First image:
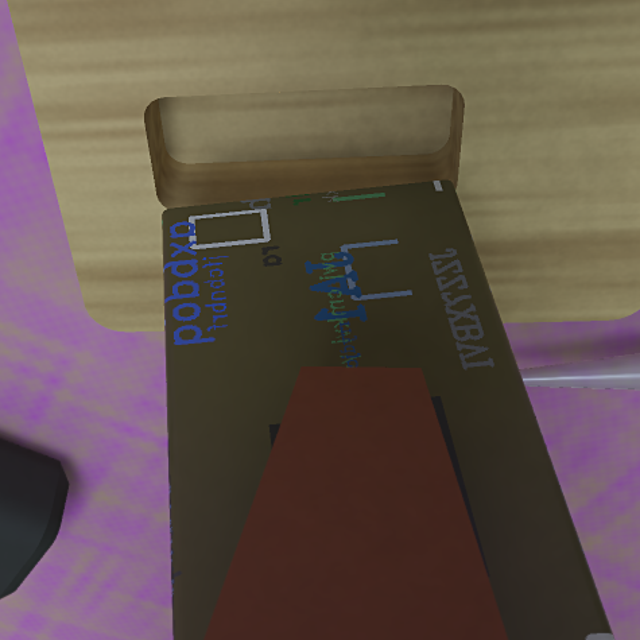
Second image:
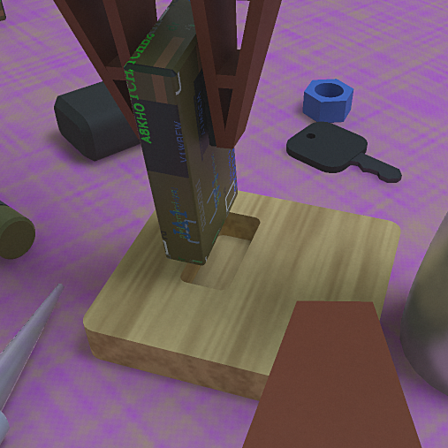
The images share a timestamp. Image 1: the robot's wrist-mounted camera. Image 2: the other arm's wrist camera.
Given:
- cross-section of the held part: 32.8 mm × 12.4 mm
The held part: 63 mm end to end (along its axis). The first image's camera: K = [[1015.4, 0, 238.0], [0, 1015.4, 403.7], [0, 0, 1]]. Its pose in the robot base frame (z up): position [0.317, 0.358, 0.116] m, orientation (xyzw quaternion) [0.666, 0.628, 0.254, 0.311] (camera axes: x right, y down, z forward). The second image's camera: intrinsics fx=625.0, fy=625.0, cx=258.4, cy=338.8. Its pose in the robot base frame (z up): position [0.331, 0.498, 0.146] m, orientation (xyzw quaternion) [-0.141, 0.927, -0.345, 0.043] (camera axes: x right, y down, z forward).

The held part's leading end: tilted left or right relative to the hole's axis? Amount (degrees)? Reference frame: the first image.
left, 6.8 degrees

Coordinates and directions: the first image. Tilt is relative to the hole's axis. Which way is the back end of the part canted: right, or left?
It's canted right.
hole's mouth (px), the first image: (303, 152)
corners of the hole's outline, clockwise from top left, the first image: (140, 98), (466, 83), (455, 202), (159, 213)
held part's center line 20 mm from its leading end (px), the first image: (329, 354)
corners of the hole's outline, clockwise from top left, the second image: (217, 209), (262, 218), (227, 291), (177, 280)

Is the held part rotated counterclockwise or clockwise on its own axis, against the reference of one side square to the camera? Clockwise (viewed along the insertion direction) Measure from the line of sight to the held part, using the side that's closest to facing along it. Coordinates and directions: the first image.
clockwise

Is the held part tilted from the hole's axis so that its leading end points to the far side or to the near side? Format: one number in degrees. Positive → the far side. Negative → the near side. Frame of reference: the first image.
-0.5
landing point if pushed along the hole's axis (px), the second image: (204, 245)
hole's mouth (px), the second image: (222, 248)
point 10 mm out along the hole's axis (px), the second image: (221, 223)
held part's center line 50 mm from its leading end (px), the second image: (182, 80)

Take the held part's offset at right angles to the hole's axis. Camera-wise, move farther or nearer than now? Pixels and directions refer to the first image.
Nearer

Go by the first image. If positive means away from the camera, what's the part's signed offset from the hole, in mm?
+6 mm
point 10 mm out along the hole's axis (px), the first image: (302, 203)

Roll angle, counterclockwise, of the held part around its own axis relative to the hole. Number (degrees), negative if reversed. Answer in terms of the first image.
-0.3

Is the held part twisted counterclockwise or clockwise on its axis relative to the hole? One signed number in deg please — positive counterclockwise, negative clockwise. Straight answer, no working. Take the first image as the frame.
-0.3
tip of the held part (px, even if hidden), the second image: (203, 225)
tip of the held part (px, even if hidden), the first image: (307, 233)
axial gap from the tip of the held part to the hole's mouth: 8 mm
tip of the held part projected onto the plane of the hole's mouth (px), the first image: (308, 192)
